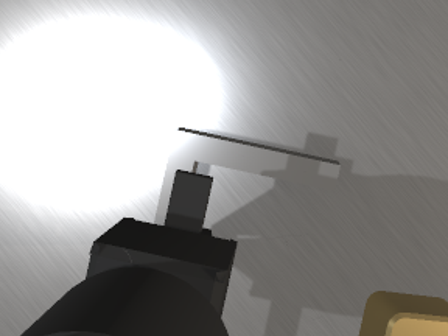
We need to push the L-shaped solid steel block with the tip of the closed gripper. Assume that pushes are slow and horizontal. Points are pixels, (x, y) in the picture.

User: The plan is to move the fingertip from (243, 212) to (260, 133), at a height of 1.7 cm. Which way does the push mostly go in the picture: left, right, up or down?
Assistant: up

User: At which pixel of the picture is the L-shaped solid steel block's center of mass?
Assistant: (225, 174)

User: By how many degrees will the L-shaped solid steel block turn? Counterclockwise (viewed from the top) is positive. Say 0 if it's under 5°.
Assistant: 23
